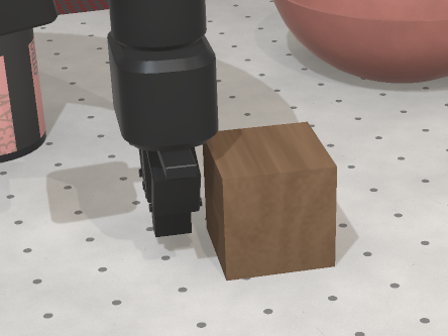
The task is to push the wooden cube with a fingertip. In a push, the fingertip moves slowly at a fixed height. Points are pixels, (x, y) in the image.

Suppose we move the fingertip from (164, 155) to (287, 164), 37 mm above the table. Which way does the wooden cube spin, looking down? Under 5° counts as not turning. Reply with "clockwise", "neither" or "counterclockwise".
clockwise
